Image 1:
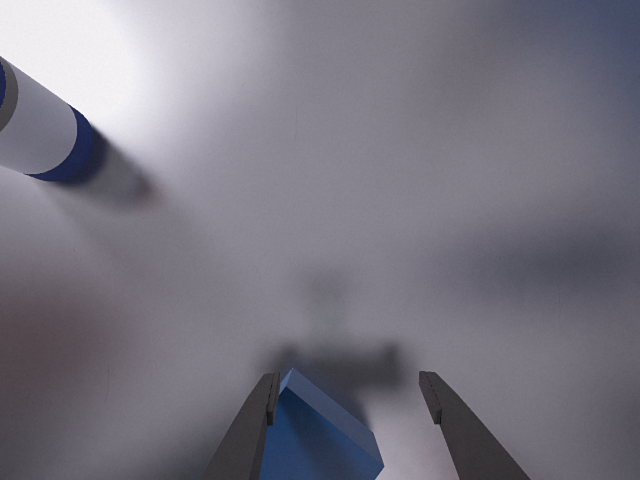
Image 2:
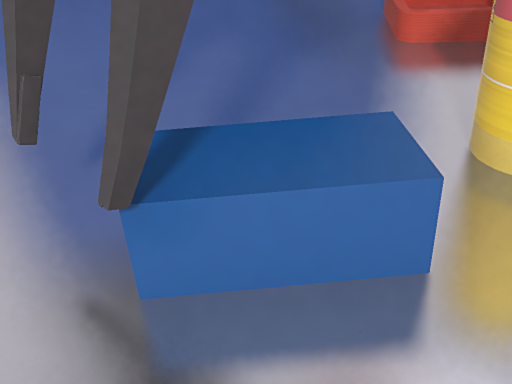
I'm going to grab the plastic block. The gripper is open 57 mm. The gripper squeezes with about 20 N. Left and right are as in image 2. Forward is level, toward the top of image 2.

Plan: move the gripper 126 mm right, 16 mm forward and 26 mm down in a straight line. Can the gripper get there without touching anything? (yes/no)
no
